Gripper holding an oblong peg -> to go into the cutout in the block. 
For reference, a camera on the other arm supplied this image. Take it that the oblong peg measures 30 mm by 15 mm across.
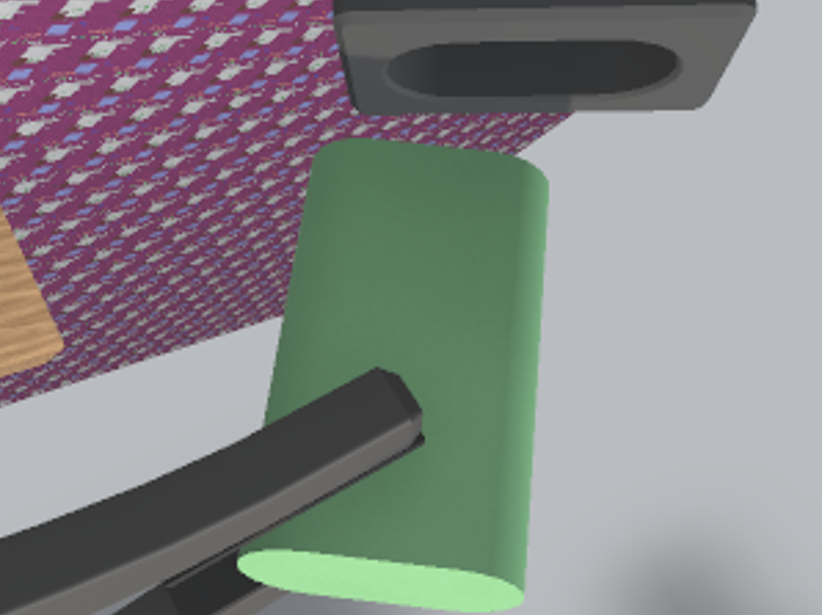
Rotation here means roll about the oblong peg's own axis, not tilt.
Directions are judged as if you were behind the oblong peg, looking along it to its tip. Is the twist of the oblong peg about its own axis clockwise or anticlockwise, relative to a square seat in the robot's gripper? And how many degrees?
0°
